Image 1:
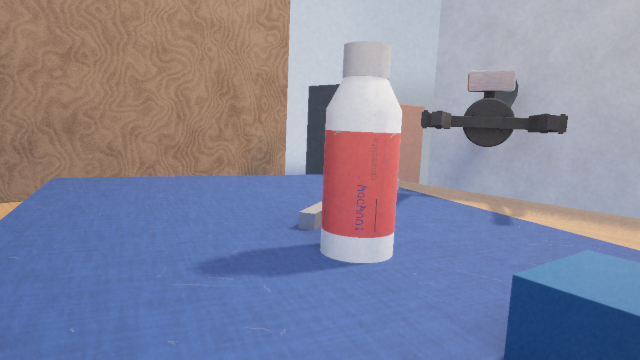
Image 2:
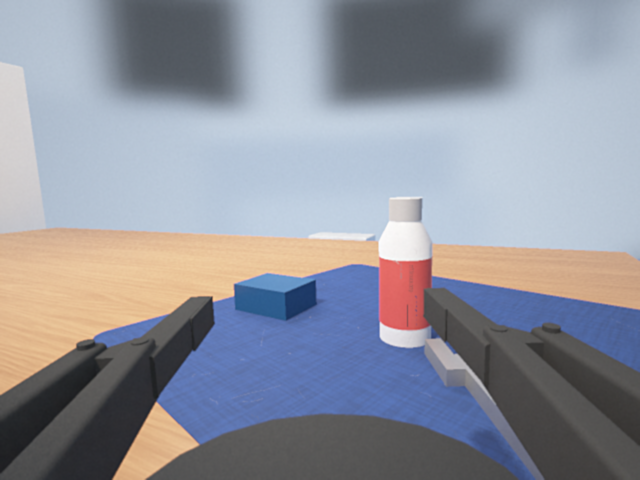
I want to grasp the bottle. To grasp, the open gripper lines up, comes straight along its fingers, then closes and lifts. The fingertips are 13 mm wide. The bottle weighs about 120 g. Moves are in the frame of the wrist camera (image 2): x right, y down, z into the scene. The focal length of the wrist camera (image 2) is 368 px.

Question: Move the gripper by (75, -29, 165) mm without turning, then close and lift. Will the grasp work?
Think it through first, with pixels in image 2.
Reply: Open fingertips: (354, 241) and (456, 237)
Their height above the table: 90 mm
Way in: clear.
The fingers overlap it by 21 mm from their tips.
Width at the pads: 44 mm
Once gripped, the pads press on it about 5° from head-on.
Weight: about 120 g
Center of mass: (405, 278)
The pads can hold that.
Answer: Yes

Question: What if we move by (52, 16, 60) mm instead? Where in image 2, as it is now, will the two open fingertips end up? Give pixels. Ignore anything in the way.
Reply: (332, 317) and (483, 312)

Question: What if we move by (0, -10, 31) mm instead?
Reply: (231, 277) and (406, 271)
